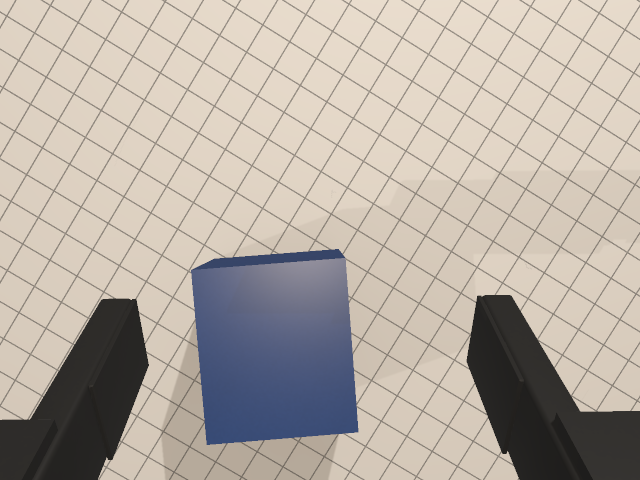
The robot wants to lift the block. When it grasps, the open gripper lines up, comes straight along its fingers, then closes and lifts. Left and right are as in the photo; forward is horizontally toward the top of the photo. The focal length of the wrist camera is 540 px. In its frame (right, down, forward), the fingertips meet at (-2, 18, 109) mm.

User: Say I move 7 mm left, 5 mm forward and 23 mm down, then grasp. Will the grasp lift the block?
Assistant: Yes.

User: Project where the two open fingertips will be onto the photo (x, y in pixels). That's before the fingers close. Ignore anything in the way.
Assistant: (141, 290) and (413, 287)

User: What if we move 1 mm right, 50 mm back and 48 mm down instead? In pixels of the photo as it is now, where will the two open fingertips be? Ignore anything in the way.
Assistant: (198, 465) and (422, 462)

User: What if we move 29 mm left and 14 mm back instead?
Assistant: (1, 404) and (330, 400)

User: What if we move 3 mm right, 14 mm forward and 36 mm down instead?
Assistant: (193, 249) and (442, 247)
